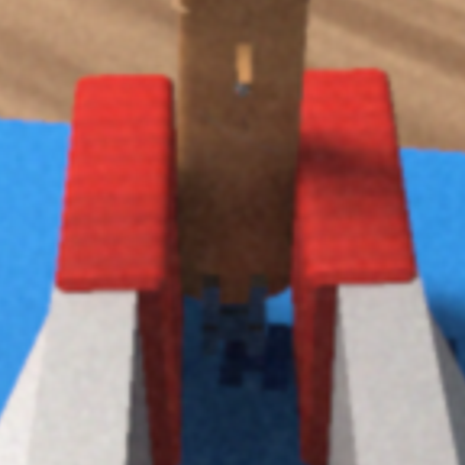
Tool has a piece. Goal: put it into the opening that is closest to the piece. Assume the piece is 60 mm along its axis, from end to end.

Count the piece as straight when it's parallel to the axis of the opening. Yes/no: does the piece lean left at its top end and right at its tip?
no

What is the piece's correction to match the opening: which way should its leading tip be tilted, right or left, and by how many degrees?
Right, 2.1 degrees

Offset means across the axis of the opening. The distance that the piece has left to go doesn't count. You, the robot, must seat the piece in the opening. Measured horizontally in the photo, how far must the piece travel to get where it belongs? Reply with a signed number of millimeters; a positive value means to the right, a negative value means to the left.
+2 mm

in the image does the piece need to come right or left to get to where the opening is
right

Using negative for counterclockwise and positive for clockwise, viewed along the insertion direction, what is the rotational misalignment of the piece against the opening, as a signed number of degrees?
-6.7°

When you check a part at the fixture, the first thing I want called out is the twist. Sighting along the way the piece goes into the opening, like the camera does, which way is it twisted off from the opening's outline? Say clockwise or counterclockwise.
counterclockwise

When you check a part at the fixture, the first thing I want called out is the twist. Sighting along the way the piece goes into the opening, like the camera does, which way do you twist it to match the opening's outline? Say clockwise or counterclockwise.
clockwise
